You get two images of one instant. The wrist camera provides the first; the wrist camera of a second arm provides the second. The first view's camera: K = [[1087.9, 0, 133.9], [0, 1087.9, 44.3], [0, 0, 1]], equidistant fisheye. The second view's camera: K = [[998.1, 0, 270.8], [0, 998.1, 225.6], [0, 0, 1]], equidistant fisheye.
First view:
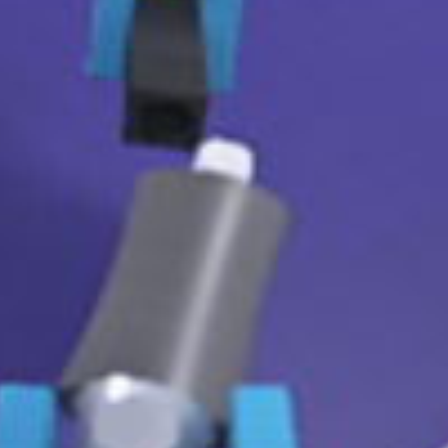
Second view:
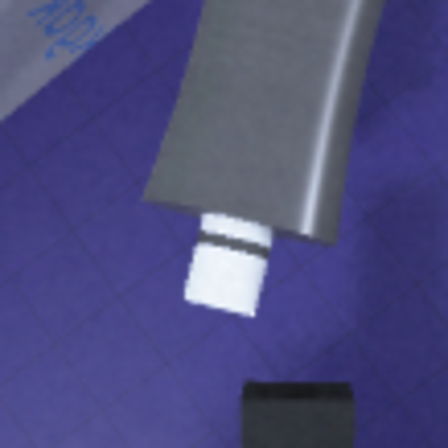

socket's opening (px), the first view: (165, 121)
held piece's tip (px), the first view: (225, 157)
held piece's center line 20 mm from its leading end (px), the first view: (196, 255)
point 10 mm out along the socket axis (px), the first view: (166, 156)
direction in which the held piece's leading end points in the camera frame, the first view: [0.25, -0.56, 0.79]
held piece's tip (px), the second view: (218, 307)
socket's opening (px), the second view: (297, 390)
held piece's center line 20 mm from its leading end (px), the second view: (261, 130)
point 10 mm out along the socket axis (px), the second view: (298, 300)
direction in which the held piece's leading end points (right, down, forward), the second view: [-0.23, 0.97, -0.12]
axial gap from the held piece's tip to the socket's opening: 9 mm
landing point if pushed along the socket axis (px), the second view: (218, 391)
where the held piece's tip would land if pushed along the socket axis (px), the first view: (221, 124)
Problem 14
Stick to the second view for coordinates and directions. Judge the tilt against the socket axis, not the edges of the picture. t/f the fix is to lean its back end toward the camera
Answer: true
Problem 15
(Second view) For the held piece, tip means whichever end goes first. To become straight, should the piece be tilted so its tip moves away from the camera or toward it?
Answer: It should be tilted so its tip moves away from the camera.
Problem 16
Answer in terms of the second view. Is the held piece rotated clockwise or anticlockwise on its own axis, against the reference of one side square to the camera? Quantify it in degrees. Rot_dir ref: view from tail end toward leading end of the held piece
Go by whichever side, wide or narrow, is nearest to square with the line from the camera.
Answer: clockwise, 3 degrees
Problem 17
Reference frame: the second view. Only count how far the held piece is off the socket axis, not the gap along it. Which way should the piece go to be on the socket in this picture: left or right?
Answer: right
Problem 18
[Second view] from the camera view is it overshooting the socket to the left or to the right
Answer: to the left
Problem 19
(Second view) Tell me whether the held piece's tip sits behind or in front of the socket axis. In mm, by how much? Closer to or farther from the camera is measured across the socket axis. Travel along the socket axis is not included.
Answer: 0 mm
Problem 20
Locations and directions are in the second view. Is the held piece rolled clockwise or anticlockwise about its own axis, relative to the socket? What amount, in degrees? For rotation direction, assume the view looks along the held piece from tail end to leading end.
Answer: anticlockwise, 1 degree
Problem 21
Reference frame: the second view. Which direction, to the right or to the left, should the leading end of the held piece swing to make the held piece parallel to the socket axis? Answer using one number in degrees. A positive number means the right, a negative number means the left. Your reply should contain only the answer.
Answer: 13
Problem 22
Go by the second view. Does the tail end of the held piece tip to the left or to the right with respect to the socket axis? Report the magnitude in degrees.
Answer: right, 13 degrees
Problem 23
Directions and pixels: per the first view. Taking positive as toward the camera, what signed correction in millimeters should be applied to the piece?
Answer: +1 mm
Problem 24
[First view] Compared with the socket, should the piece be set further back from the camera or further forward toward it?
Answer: Further forward
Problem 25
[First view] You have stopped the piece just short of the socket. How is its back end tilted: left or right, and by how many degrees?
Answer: Left, 15°
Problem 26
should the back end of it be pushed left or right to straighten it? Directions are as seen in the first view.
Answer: right
